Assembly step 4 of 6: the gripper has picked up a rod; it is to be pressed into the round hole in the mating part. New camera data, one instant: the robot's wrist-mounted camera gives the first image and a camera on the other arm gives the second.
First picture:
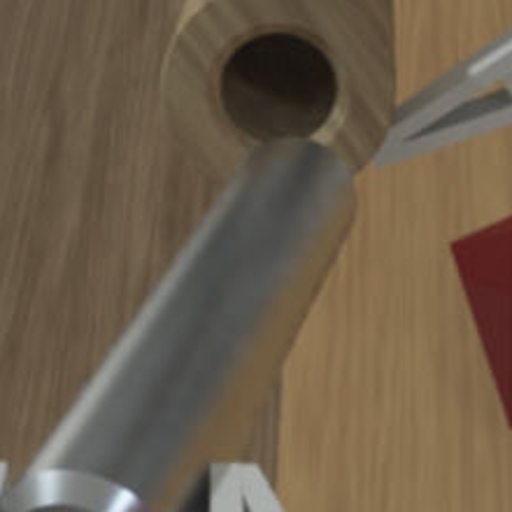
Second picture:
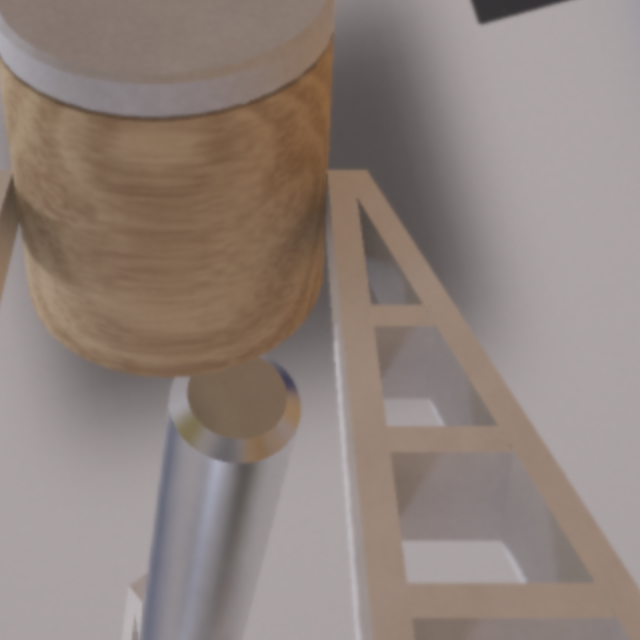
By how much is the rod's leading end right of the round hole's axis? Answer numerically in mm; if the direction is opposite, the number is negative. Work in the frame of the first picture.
4.7
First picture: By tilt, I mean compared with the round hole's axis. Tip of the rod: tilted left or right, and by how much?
Right by 10.6°
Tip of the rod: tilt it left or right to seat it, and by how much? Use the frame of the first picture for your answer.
Left by 10.6°
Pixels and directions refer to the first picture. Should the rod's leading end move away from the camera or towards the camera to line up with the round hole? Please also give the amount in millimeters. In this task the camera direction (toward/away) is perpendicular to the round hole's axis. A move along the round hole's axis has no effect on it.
Towards, 4.7 mm
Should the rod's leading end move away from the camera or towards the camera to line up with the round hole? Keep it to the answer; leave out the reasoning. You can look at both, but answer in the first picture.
Towards
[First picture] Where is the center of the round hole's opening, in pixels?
(277, 94)
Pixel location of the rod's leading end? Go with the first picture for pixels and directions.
(299, 190)
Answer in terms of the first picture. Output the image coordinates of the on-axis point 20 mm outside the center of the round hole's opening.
(267, 149)
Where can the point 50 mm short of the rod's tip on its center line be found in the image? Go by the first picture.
(184, 382)
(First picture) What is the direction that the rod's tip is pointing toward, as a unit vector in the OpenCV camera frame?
[0.29, -0.48, 0.83]
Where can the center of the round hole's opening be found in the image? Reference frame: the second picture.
(176, 267)
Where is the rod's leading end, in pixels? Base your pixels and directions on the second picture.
(237, 394)
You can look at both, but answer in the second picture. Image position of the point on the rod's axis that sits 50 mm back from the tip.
(201, 580)
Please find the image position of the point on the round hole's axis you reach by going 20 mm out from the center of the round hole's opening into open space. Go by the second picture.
(182, 388)
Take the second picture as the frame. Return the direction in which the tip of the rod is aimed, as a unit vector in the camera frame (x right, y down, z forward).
[0.11, -0.72, -0.68]
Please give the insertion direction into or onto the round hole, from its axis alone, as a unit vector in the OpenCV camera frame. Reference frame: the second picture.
[0.00, -0.82, -0.57]
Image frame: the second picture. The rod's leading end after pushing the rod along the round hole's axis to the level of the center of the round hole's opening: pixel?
(235, 268)
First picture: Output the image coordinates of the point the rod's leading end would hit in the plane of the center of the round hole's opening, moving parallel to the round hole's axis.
(306, 130)
